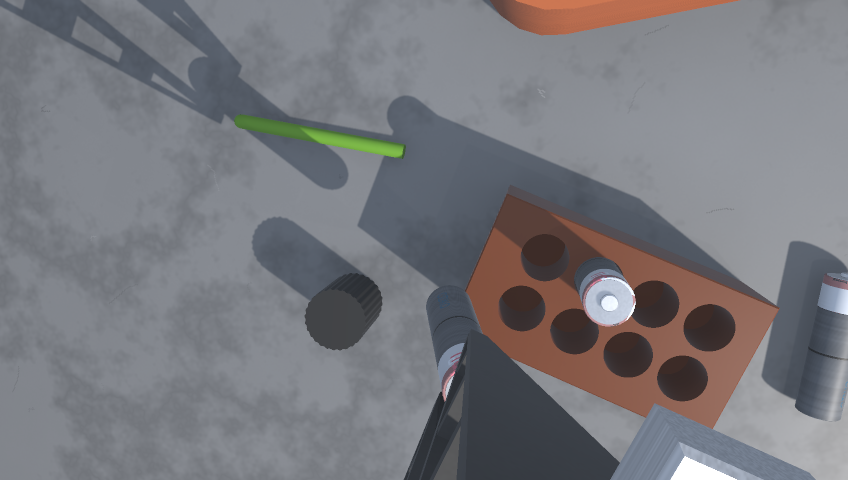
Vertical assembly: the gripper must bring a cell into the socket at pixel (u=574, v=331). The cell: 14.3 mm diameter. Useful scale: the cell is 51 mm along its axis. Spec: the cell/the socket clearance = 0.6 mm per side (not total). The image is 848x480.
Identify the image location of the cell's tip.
[448, 305]
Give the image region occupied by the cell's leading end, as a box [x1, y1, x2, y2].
[425, 284, 470, 326]
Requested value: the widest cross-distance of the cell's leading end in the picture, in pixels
45 px
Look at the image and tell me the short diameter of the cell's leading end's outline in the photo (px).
41 px
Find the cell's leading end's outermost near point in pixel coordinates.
[450, 284]
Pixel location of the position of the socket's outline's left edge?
[550, 329]
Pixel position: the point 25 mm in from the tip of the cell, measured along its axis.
[458, 342]
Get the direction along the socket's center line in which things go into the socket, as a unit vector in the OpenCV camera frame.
[0.16, -0.16, 0.97]
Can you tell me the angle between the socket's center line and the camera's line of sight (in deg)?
17.9°
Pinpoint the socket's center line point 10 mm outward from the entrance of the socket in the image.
[576, 341]
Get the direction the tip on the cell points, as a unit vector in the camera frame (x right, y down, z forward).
[-0.08, -0.32, 0.95]
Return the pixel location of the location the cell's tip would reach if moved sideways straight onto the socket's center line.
[577, 342]
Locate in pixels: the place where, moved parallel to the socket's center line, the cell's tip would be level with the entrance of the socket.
[452, 296]
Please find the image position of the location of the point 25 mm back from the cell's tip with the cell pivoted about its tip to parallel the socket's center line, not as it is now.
[437, 329]
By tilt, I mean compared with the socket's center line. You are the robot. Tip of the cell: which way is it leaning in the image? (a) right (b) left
b
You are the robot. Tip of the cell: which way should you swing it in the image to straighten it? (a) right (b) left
a
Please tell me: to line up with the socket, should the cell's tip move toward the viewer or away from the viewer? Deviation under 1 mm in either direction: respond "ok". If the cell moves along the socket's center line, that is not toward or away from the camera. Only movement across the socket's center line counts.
away
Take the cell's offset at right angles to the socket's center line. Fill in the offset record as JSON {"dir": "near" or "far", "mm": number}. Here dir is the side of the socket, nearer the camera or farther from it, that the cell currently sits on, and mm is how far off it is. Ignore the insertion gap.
{"dir": "near", "mm": 7.9}
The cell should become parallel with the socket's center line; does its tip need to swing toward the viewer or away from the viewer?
away
